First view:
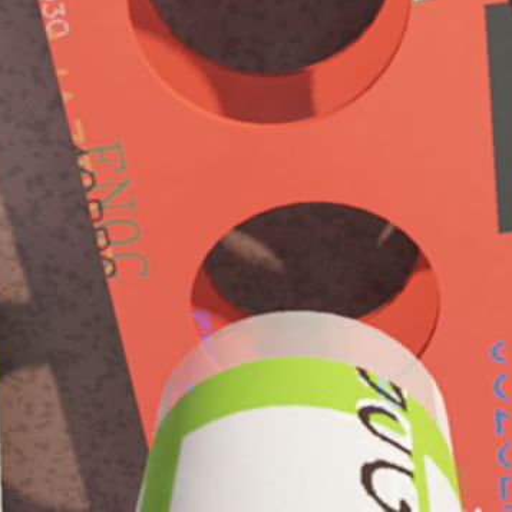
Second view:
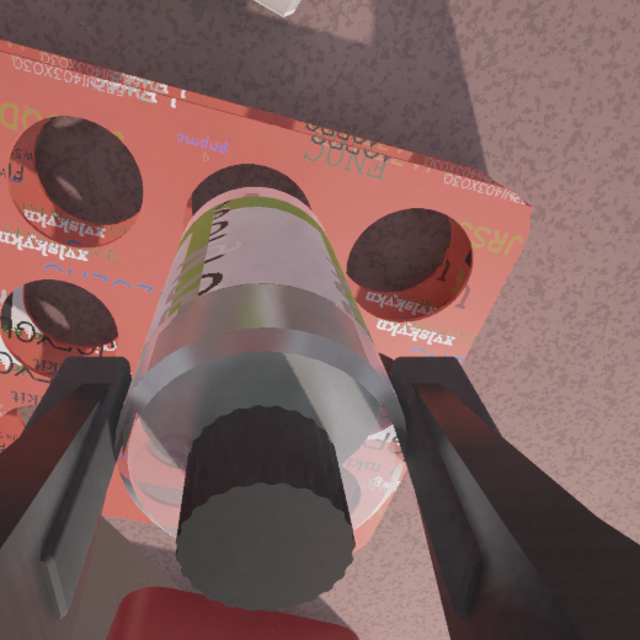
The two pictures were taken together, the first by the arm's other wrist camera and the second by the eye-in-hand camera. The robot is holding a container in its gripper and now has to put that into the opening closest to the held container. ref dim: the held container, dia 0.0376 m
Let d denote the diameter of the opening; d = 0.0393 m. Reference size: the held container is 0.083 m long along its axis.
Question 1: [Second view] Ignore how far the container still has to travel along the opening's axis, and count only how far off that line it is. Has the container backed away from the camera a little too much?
No

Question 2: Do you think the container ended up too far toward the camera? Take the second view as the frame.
Yes

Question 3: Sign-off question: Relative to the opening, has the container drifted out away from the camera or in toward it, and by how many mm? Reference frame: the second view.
In toward the camera, 2 mm

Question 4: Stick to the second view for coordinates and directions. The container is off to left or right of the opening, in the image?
Right

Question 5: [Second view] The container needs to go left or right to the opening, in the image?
Left

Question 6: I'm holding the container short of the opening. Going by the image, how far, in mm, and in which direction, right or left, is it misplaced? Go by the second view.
2 mm, right

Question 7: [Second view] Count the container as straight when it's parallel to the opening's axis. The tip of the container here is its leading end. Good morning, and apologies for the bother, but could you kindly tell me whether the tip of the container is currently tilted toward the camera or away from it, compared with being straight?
Away
